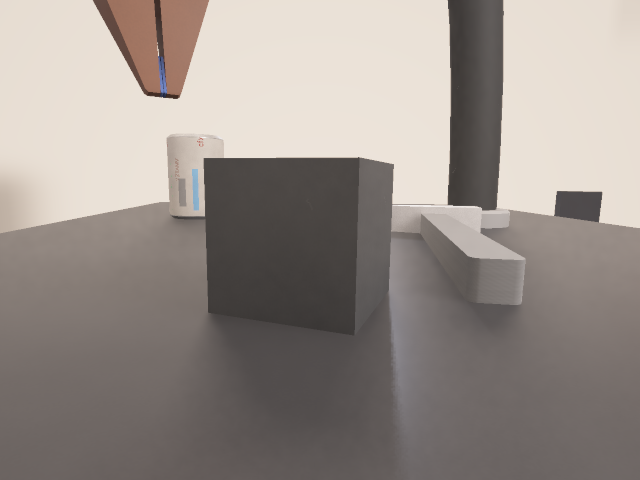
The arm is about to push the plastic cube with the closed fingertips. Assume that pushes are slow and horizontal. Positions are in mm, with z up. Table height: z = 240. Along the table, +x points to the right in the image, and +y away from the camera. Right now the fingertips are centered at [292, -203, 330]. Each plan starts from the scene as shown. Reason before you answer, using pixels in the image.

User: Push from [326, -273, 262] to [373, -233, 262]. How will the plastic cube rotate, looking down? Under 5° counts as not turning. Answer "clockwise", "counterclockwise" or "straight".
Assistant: Center of mass: [308, 232]
Path: [195, 297] to [352, 267]
Looking along the push, its line passes 34 mm right of the center of mass.
Pushing on the right turns it counterclockwise.
Answer: counterclockwise

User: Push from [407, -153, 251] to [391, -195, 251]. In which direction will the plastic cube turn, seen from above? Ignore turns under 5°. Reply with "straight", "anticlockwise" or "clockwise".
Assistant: Center of mass: [308, 232]
Path: [400, 256] to [384, 273]
Looking along the push, its line passes 31 mm left of the center of mass.
Pushing on the left turns it clockwise.
Answer: clockwise

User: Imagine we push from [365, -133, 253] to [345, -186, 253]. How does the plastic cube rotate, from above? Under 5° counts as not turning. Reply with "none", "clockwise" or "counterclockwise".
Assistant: Center of mass: [308, 232]
Path: [327, 246] to [288, 264]
Looking along the push, its line passes 15 mm right of the center of mass.
Pushing on the right turns it counterclockwise.
Answer: counterclockwise

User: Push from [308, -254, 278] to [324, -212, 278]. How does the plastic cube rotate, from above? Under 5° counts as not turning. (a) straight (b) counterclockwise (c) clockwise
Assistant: Center of mass: [308, 232]
Path: [156, 231] to [234, 219]
Looking along the push, its line passes 26 mm left of the center of mass.
Pushing on the left turns it clockwise.
Answer: c

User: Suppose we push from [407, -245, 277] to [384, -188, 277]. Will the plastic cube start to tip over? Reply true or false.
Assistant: Center of mass: [308, 232]
Path: [457, 236] to [369, 218]
The push is 37 mm up, and the edge of the base is 37 mm past the center of mass.
Tipping takes table friction over about 1.0, and most tables have less.
Answer: false
